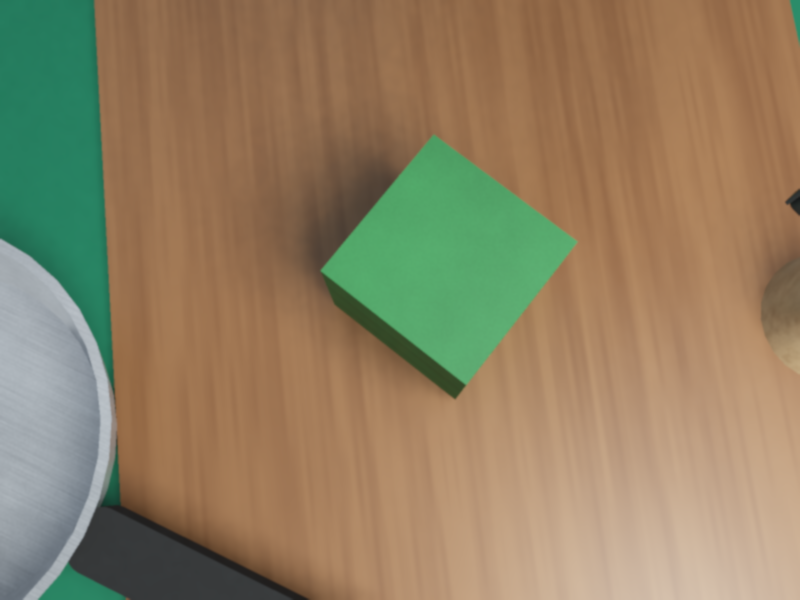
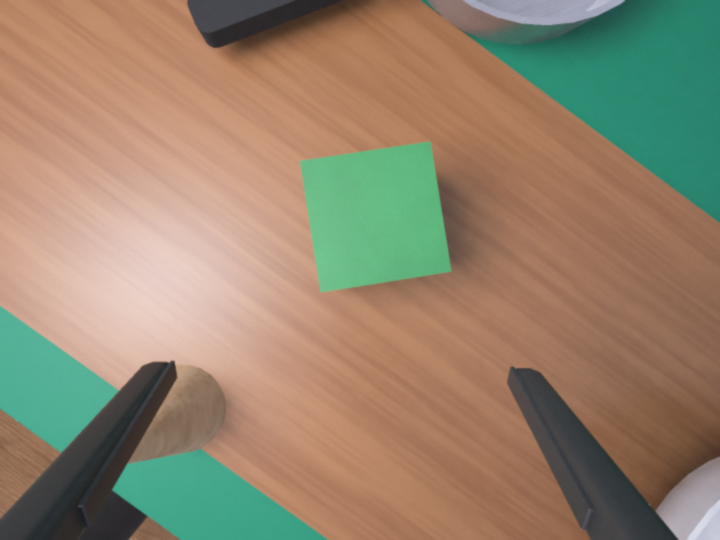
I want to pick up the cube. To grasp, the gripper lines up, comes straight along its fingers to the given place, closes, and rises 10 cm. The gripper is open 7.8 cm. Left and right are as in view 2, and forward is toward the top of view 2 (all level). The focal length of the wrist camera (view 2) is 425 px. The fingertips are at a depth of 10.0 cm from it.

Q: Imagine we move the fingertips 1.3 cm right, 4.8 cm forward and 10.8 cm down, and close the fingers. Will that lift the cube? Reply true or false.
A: true

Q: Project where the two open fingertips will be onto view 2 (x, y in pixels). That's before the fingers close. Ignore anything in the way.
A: [293, 222] and [451, 226]
